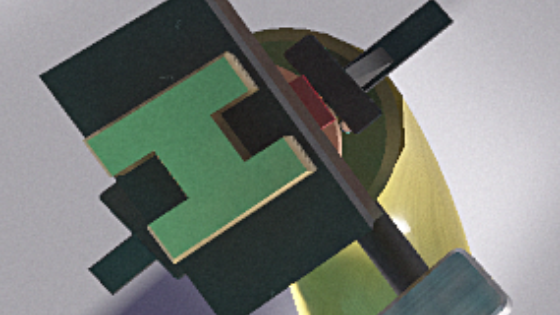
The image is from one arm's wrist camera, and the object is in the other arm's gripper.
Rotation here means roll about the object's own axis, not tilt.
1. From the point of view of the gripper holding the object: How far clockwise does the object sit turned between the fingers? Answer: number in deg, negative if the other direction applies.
-5.9
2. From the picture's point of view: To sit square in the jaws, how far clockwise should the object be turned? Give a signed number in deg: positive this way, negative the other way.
-5.9
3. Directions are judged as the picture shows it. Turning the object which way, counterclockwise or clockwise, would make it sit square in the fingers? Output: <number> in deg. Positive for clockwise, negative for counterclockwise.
-5.9
